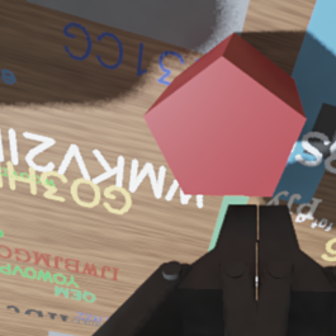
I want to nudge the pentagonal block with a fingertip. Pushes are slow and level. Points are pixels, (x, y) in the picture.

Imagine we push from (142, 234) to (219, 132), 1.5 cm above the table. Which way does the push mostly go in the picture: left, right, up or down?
up

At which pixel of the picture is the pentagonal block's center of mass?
(231, 115)

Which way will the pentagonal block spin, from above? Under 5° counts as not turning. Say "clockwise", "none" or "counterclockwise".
none
